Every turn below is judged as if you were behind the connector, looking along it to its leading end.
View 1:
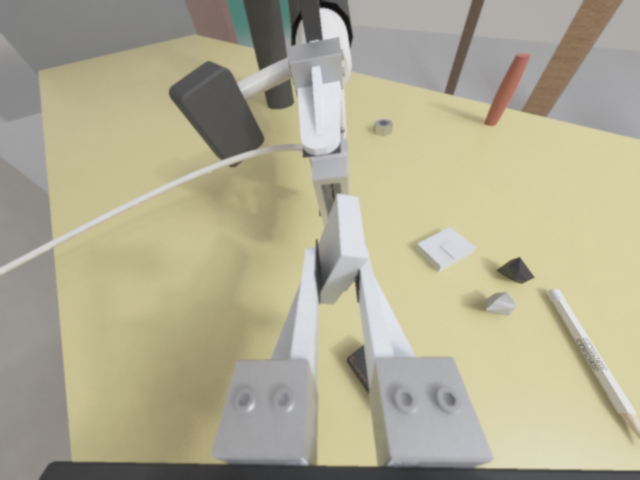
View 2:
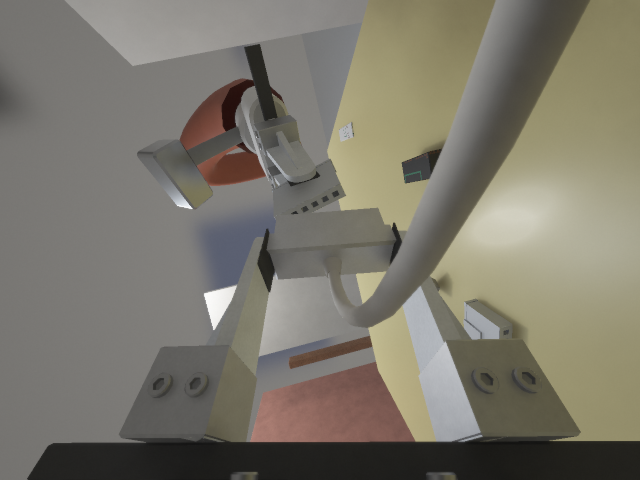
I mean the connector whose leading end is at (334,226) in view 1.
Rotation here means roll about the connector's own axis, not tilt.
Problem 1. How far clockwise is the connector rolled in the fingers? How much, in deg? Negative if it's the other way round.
17.7
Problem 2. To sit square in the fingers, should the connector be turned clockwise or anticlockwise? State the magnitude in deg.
Anticlockwise, 17.7°
